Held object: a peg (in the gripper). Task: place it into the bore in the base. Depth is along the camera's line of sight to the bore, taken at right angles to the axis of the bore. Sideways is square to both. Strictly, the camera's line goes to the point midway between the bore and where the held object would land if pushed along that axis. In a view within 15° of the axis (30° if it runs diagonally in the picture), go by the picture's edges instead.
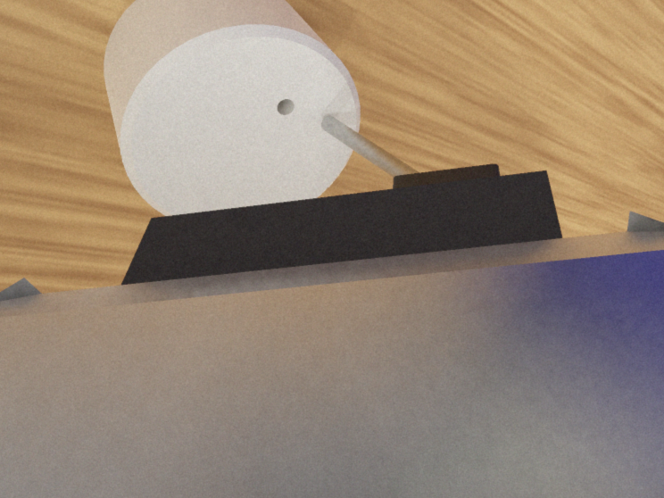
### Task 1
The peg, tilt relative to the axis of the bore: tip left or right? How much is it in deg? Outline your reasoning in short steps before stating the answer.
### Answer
Tip at (328, 123)
20 mm back along its center line: (378, 156)
If it were straight, that would be at (361, 167)
The difference has a component of 20.8 px right
At about 4.48 px/mm, that's 20.8 / 4.48 = 4.6 mm
Its back end leans asin(4.6 / 20) = 13° that way, so its tip points left
So: 13° left

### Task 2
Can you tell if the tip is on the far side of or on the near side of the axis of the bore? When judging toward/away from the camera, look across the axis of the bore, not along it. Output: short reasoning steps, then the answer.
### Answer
Tip at (328, 123), bore at (285, 107)
Gap along the axis ≈ 1.6 mm
Pushed straight in, it lands at (325, 120)
Its miss has a component of 33.1 px to the far side
Scale that way ≈ 3.45 px/mm
Offset = 33.1 / 3.45 = 9.6 mm
So: far side

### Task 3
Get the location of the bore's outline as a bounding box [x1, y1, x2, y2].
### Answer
[276, 99, 294, 115]

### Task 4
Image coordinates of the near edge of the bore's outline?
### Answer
(281, 100)

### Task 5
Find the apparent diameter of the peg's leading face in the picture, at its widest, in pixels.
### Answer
16

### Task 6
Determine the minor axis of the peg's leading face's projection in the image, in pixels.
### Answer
12

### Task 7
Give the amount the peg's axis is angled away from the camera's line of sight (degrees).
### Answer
42

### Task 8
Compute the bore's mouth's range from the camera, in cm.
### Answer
13.7 cm
